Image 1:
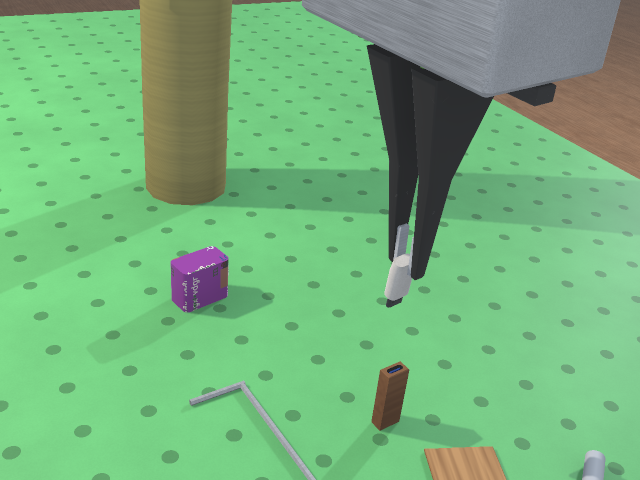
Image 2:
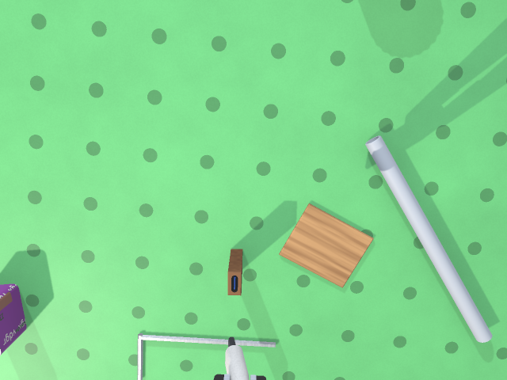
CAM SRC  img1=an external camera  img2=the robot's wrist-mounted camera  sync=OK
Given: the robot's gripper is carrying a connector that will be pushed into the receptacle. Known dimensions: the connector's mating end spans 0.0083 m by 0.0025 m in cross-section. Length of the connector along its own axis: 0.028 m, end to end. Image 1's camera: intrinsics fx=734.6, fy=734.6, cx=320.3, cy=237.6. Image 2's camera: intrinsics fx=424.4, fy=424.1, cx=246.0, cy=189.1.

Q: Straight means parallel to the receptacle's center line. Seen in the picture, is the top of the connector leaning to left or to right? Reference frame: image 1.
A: right
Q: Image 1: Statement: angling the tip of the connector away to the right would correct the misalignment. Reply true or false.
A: true
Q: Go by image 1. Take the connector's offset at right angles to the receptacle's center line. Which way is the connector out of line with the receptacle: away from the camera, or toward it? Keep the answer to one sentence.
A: It is out of line toward the camera.
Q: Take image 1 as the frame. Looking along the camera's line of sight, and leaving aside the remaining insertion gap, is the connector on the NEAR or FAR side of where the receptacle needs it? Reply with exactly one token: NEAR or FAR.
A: NEAR
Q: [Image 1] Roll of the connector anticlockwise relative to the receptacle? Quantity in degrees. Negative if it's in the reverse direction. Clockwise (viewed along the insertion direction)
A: -1
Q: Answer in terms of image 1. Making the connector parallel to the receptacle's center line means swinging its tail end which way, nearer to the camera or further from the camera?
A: further
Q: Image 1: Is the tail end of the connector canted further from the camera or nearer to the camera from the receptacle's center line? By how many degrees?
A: nearer, 12 deg
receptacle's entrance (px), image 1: x=394, y=369
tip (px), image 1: x=393, y=303
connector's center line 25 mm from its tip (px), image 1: x=403, y=264
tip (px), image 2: x=231, y=344
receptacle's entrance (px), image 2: x=234, y=283
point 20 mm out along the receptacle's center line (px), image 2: x=233, y=301
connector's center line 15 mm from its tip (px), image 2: x=236, y=370
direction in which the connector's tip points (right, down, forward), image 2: [-0.17, -0.30, 0.94]
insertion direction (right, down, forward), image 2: [0.01, -0.19, 0.98]
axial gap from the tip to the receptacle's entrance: 42.0 mm
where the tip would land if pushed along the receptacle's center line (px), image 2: x=234, y=299
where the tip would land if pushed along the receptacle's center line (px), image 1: x=381, y=375
